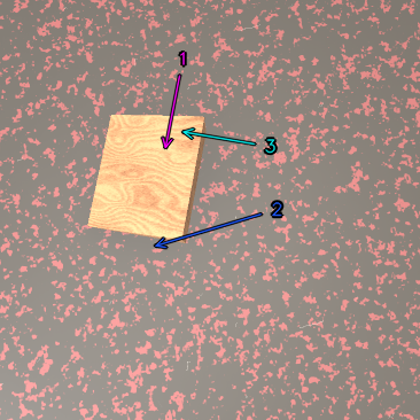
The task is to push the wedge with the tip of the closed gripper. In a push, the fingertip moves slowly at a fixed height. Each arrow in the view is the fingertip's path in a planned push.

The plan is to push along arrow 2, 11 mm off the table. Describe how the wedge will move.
It slides, and turns clockwise by about 30° (seen from above).
